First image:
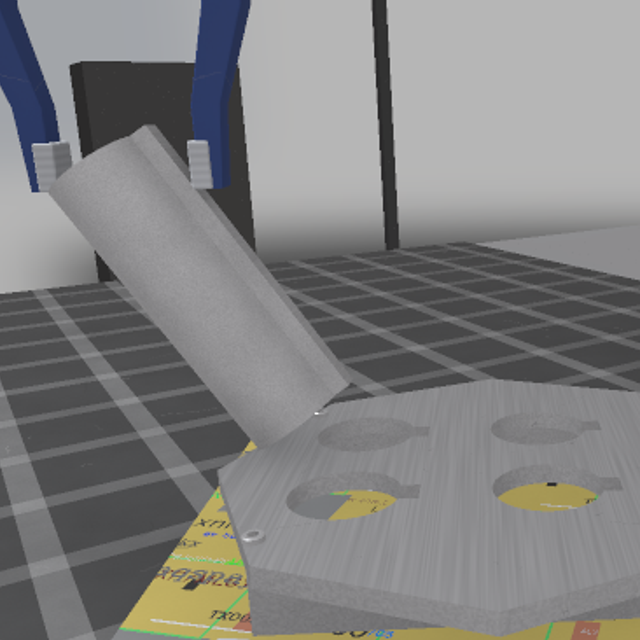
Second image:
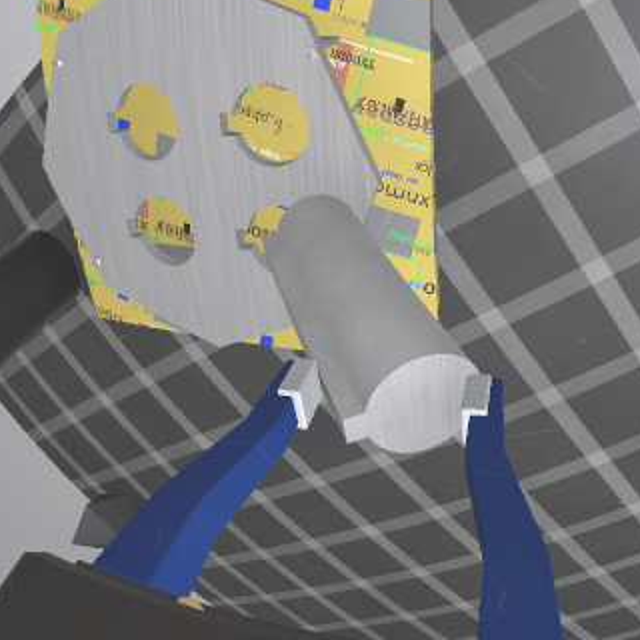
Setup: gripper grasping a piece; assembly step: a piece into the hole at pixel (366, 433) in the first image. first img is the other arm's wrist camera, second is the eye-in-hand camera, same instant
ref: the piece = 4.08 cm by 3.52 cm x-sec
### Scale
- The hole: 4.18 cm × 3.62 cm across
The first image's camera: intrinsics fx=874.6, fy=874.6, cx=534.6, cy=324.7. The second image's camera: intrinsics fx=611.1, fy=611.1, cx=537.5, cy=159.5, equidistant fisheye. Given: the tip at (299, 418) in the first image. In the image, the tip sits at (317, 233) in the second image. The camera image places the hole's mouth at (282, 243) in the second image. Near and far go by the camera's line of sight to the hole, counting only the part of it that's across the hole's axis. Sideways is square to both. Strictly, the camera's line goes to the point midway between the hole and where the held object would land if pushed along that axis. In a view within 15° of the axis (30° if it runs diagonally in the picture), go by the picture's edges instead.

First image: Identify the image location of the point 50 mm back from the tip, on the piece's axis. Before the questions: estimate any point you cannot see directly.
(210, 307)
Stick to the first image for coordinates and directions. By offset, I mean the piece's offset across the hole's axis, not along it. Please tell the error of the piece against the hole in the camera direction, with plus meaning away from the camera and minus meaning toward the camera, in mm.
-7.2 mm
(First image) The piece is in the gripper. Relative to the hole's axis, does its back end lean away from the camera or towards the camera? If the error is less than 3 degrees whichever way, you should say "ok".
Away
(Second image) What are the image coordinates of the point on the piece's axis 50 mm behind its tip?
(354, 296)
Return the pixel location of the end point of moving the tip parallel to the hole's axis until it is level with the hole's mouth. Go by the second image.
(325, 222)
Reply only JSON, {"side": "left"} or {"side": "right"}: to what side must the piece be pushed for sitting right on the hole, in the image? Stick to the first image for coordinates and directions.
{"side": "right"}
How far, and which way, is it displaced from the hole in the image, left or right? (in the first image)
23.7 mm left
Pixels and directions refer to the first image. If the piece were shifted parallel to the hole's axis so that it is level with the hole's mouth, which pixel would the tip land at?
(301, 446)
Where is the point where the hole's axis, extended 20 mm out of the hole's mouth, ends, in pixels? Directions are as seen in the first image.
(363, 383)
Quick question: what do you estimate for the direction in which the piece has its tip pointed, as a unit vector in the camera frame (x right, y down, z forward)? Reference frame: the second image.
[-0.55, -0.33, 0.77]
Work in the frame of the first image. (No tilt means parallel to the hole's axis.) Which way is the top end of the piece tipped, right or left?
It's tipped left.
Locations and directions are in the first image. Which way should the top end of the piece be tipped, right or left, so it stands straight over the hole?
It should be tipped right.
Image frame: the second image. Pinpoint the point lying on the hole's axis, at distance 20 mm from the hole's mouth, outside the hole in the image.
(265, 264)
